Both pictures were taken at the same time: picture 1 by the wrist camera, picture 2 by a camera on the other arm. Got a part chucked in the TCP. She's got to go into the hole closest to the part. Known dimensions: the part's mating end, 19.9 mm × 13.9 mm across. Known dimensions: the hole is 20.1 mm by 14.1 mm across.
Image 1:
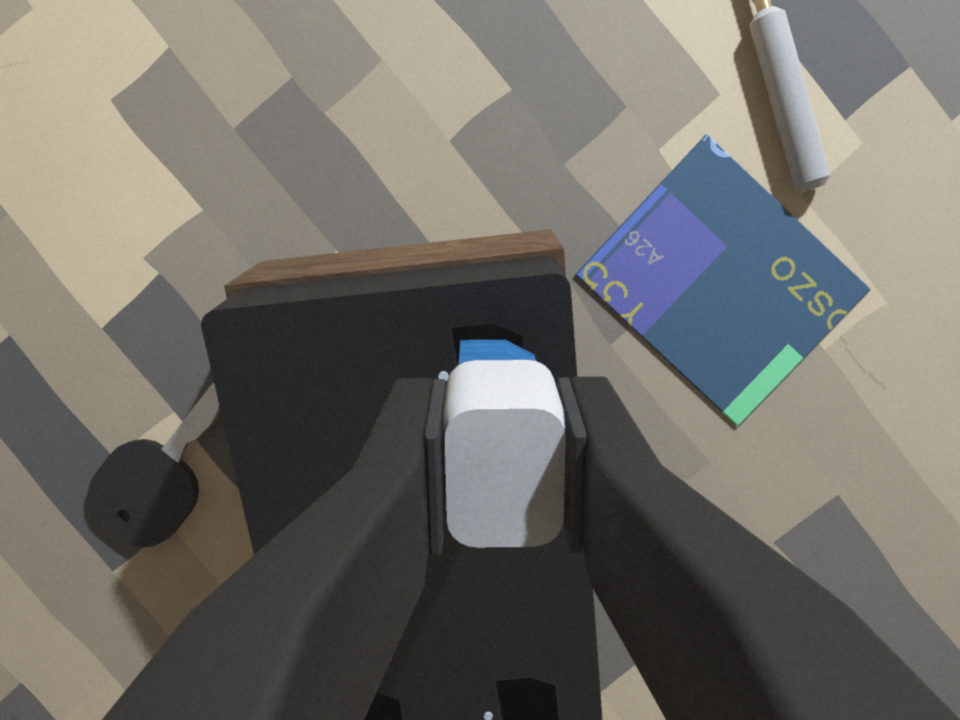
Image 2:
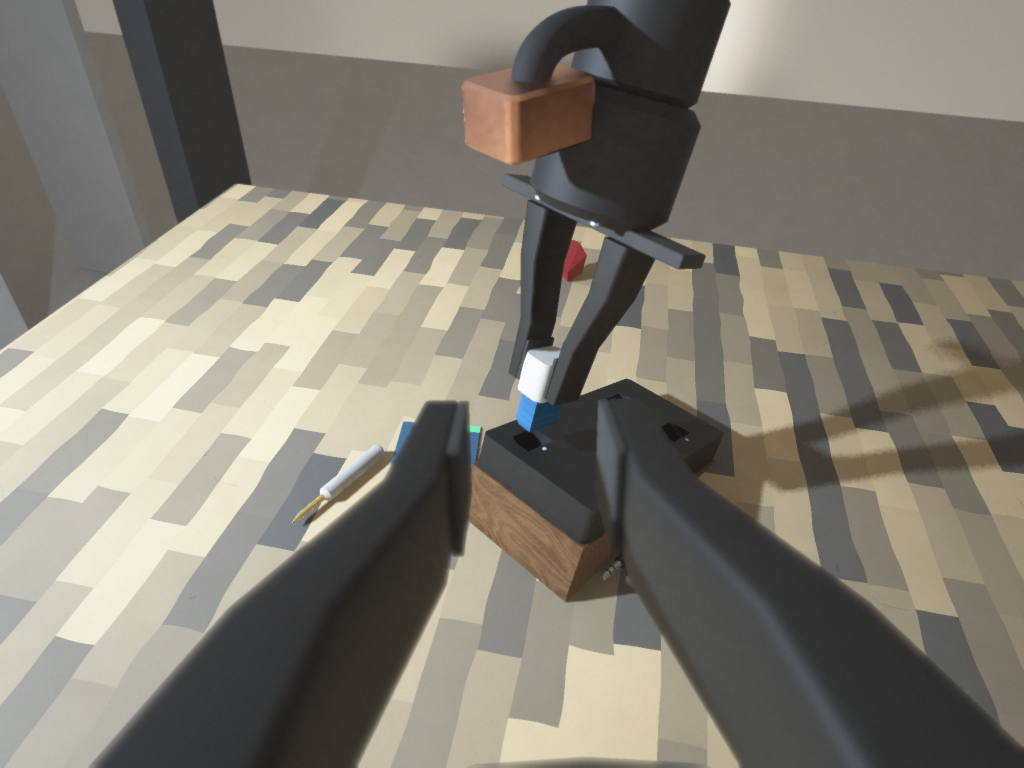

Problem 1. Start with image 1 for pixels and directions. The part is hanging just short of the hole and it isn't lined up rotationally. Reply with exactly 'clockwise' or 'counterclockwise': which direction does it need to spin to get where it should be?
counterclockwise
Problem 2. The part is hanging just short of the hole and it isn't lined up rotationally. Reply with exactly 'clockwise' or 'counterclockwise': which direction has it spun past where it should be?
clockwise
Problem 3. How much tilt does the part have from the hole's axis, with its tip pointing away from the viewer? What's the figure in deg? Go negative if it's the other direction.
1
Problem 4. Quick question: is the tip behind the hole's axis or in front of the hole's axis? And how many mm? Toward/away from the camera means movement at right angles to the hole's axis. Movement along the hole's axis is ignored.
0.1 mm behind
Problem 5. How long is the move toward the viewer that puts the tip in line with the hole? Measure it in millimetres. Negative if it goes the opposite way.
0.1
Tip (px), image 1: (497,389)
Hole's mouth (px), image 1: (491,371)
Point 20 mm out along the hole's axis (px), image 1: (492,406)
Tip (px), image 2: (534,421)
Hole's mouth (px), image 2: (530,439)
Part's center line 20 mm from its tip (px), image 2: (542,388)
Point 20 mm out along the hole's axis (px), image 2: (539,407)
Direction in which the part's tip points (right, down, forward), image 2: [-0.21, 0.86, 0.46]
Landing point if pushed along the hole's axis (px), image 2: (529,438)
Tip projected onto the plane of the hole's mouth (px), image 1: (496,371)
